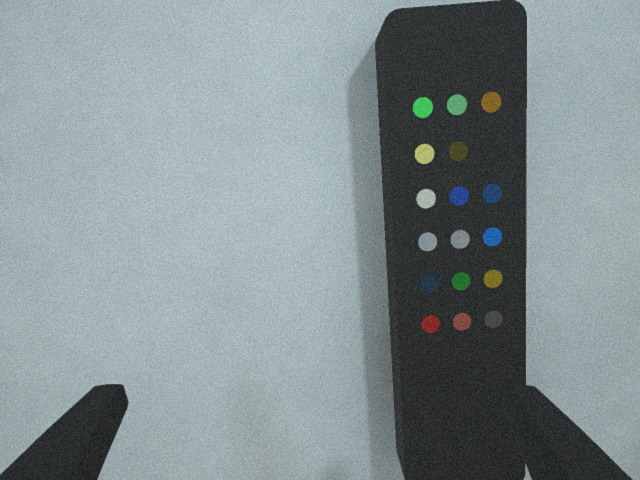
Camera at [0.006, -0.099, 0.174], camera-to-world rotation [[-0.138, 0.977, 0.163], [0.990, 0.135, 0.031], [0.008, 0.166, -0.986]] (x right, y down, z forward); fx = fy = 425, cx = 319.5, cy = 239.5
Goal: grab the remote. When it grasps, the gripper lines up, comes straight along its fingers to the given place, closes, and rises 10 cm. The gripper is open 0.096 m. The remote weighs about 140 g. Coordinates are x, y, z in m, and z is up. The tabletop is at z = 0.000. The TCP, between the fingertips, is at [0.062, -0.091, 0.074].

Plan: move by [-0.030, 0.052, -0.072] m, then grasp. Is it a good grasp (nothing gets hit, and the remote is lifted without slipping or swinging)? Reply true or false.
true

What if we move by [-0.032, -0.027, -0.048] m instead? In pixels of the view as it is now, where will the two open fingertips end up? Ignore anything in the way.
[115, 229] and [389, 230]

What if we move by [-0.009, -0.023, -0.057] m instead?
[133, 286] and [386, 286]
